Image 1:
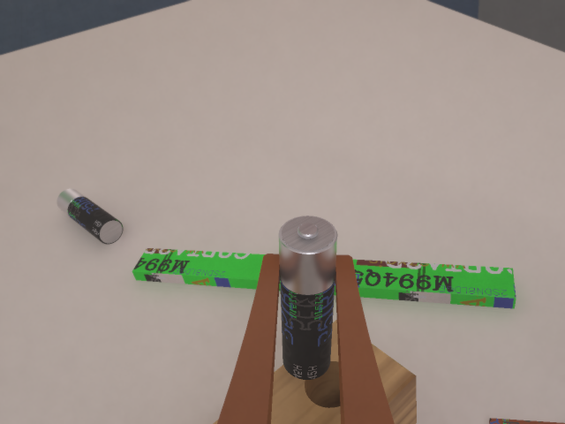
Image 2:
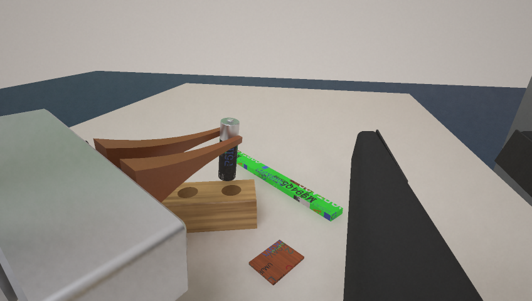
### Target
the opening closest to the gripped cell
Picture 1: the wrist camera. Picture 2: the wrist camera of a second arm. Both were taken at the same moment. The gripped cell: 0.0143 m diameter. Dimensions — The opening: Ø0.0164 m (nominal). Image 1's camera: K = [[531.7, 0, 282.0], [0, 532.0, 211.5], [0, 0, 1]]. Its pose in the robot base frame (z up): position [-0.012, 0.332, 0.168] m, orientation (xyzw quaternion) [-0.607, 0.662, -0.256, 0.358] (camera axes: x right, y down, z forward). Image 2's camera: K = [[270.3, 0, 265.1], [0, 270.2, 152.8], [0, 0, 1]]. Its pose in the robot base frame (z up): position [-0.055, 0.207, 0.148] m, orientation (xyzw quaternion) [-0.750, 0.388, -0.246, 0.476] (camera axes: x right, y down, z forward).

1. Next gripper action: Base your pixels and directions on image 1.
Tilt the gripped cell's top 8° left, pivoting on its leading end. Move the gripped cell 5.8 mm right and 2.8 mm towards the camera. Then guide it straight in.
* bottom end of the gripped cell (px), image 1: (306, 360)
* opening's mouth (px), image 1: (330, 383)
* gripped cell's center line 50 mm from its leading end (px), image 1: (307, 232)
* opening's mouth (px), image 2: (231, 190)
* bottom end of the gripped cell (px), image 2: (226, 176)
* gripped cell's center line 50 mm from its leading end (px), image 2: (230, 121)
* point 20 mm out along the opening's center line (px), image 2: (230, 169)
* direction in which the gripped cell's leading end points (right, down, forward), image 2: [-0.12, 0.86, 0.49]
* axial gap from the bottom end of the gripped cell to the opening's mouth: 10.1 mm
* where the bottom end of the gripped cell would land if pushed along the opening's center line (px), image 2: (227, 186)
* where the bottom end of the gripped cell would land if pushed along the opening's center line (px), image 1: (310, 379)
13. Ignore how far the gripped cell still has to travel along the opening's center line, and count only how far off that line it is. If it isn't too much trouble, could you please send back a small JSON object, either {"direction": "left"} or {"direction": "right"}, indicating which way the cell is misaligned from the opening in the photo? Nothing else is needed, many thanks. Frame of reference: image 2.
{"direction": "left"}
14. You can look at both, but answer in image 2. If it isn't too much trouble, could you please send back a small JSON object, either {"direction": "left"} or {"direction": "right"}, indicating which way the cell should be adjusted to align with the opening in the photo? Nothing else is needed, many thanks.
{"direction": "right"}
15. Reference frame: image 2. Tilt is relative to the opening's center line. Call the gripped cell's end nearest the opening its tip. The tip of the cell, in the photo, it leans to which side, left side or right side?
left
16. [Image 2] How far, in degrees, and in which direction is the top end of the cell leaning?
6° to the right
